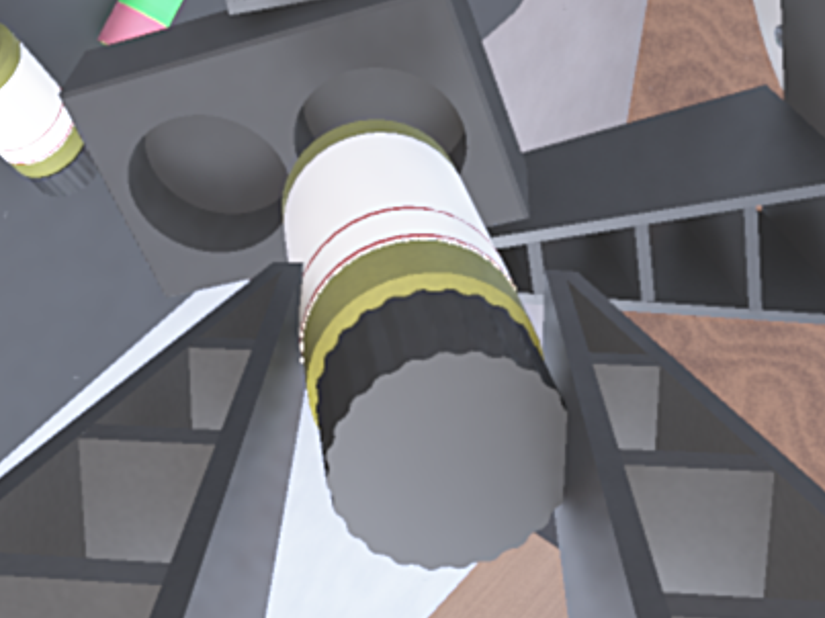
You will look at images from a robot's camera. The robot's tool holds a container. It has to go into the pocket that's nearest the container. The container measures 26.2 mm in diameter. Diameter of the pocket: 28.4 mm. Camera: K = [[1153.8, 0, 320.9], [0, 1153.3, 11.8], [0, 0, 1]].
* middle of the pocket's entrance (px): (379, 143)
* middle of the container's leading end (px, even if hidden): (369, 197)
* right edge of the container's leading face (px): (442, 203)
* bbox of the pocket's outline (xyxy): [293, 68, 466, 213]
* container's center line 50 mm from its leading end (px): (431, 397)
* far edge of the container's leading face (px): (362, 265)
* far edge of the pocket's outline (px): (369, 213)
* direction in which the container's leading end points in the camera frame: [-0.09, -0.27, 0.96]
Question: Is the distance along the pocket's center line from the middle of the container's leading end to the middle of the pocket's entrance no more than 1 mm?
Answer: no
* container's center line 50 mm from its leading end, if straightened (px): (329, 467)
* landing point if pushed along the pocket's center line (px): (379, 131)
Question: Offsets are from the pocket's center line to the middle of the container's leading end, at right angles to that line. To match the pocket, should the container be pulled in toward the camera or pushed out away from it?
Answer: Pushed out
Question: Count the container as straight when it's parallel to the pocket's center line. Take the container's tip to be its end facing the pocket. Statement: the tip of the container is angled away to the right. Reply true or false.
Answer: false
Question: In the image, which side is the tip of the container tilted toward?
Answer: Left
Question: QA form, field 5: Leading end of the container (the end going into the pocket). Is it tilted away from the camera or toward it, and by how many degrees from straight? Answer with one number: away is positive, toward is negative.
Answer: 13°
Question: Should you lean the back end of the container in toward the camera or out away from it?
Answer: away
